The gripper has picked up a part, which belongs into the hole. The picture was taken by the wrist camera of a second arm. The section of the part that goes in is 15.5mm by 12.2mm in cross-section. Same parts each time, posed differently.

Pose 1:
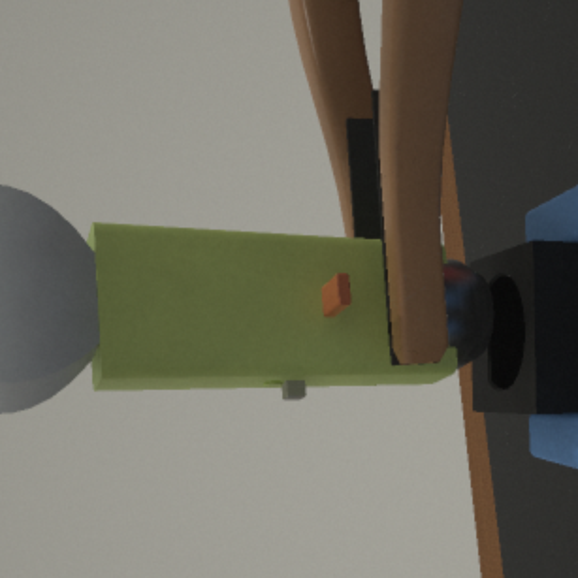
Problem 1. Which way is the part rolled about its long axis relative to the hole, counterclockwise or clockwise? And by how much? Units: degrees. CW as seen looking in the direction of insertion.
10 degrees counterclockwise
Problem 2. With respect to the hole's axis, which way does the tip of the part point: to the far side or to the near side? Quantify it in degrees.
6 degrees to the far side
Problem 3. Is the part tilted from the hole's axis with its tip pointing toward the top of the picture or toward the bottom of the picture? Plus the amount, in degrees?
0 degrees
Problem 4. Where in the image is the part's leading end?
(473, 315)
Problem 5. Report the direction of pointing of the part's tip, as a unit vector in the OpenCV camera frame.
[0.87, -0.03, 0.49]

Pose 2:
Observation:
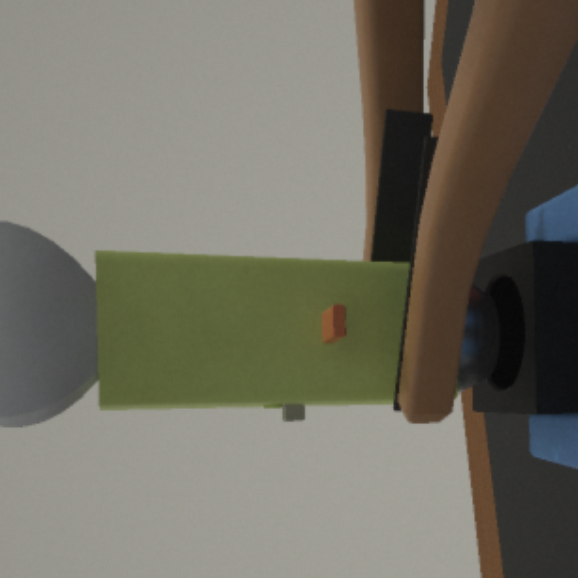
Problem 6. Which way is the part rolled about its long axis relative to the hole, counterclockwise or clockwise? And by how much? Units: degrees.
5 degrees counterclockwise
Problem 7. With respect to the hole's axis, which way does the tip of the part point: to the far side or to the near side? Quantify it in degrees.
0 degrees
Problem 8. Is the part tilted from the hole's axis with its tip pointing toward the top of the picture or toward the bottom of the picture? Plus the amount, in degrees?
0 degrees
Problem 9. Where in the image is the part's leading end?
(483, 335)
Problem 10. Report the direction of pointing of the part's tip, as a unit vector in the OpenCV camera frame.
[0.92, -0.02, 0.40]

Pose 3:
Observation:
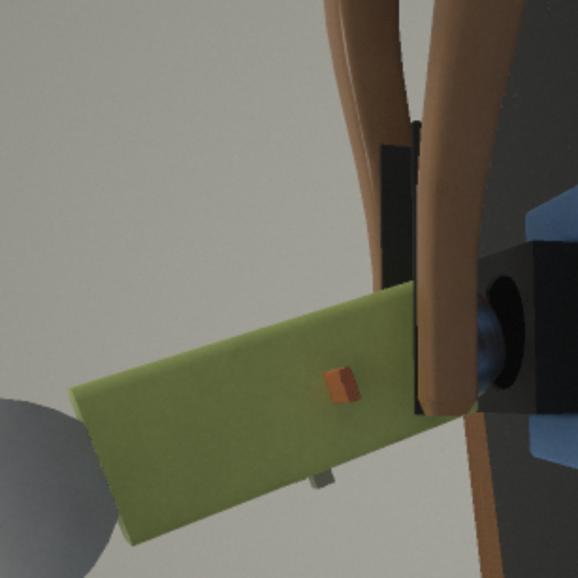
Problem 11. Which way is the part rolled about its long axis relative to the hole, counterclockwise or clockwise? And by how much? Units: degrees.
2 degrees counterclockwise
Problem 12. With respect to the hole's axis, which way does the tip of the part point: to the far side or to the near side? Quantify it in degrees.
6 degrees to the far side
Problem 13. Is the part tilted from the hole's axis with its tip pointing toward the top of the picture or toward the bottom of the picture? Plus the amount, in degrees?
18 degrees up
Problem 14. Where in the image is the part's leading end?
(480, 332)
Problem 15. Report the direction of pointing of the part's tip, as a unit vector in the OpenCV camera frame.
[0.83, -0.34, 0.44]

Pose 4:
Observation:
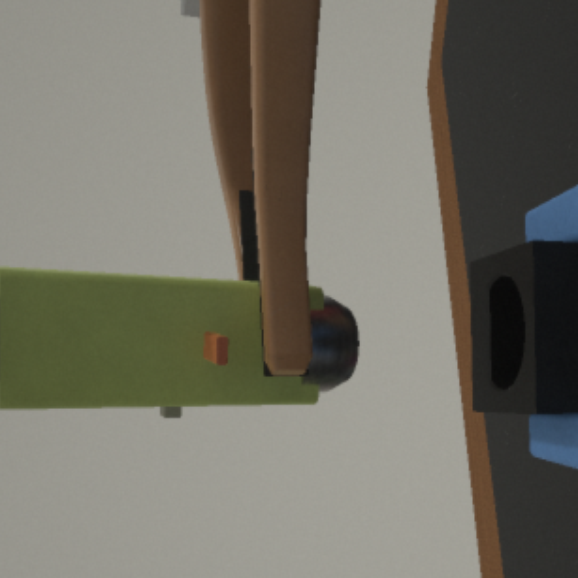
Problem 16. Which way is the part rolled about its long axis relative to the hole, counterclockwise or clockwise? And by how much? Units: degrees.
10 degrees clockwise
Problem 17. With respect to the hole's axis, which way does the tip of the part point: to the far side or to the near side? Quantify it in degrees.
11 degrees to the far side
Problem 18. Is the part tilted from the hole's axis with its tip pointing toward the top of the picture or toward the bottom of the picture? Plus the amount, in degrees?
1 degree down
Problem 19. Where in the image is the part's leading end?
(342, 344)
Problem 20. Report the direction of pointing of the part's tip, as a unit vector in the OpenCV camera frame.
[0.82, -0.02, 0.57]

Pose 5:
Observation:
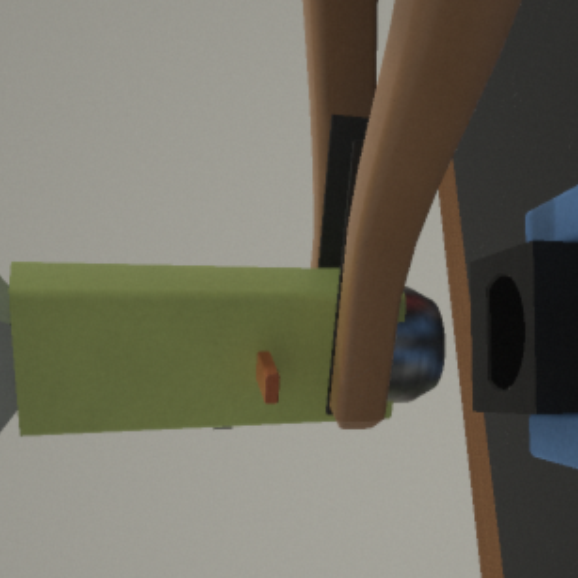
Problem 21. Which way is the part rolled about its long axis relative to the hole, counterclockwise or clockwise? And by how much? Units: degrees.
29 degrees clockwise
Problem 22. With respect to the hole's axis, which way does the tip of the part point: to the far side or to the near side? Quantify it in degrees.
1 degree to the far side
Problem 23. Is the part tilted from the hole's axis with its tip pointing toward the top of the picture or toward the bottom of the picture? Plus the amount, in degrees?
1 degree up
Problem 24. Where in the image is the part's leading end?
(429, 344)
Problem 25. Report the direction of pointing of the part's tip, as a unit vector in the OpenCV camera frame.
[0.91, -0.04, 0.42]

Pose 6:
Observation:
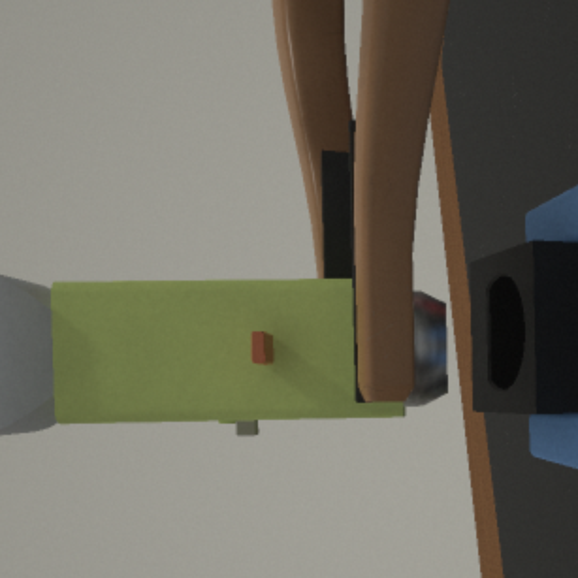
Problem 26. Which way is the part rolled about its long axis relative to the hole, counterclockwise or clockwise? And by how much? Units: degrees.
0 degrees
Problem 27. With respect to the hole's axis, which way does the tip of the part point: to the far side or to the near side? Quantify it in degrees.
20 degrees to the near side
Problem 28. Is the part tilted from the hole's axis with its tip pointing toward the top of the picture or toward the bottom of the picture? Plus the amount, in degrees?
1 degree up
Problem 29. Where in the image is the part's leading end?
(446, 348)
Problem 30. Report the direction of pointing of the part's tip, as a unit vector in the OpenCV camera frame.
[1.00, -0.02, 0.07]

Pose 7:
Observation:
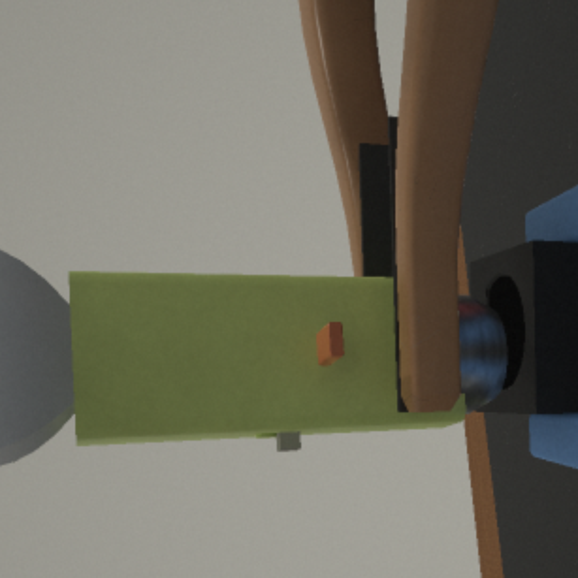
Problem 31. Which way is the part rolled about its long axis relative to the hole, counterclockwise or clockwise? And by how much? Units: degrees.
8 degrees counterclockwise
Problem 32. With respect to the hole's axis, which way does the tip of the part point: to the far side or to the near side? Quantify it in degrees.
1 degree to the far side
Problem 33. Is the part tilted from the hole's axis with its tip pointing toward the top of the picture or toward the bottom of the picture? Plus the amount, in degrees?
1 degree up
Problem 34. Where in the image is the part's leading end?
(488, 354)
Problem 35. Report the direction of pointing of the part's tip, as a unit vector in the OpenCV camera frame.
[0.91, -0.04, 0.41]

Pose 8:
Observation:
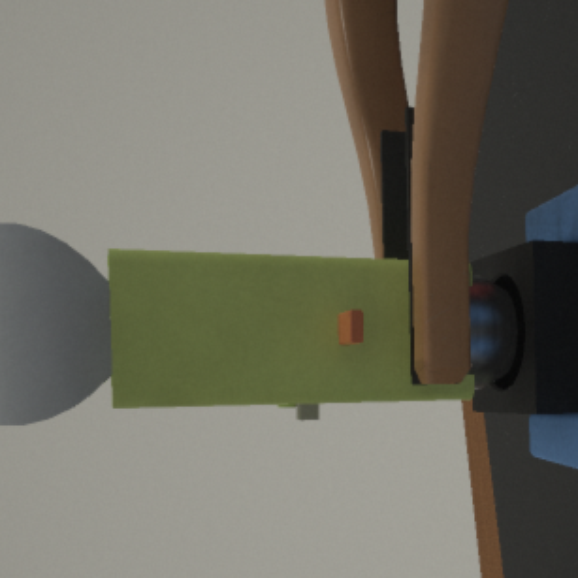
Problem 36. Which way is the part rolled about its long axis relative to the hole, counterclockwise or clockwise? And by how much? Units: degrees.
0 degrees
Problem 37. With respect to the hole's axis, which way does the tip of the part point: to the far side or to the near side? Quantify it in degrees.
0 degrees
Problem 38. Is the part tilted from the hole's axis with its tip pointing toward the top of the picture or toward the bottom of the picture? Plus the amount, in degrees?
0 degrees
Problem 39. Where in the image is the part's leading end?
(499, 332)
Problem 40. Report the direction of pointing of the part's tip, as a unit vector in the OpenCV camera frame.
[0.92, -0.03, 0.40]
